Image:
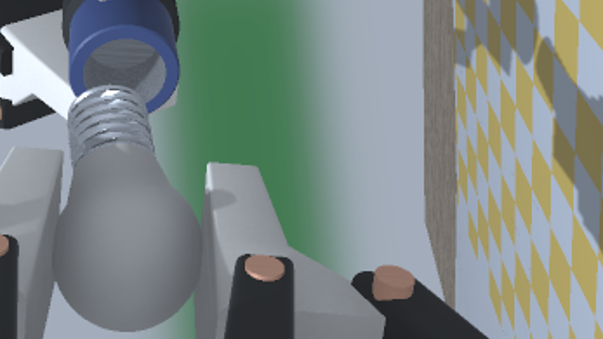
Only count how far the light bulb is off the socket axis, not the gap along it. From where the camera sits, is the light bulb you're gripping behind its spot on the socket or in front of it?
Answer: In front

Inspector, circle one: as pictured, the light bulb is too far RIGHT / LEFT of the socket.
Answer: Left

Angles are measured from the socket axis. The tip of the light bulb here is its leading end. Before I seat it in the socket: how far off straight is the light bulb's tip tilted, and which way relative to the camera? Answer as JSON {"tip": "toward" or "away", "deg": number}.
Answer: {"tip": "toward", "deg": 10}

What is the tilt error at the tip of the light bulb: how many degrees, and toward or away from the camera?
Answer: 10° toward the camera

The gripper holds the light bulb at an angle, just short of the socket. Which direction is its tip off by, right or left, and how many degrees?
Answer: Left, 4 degrees
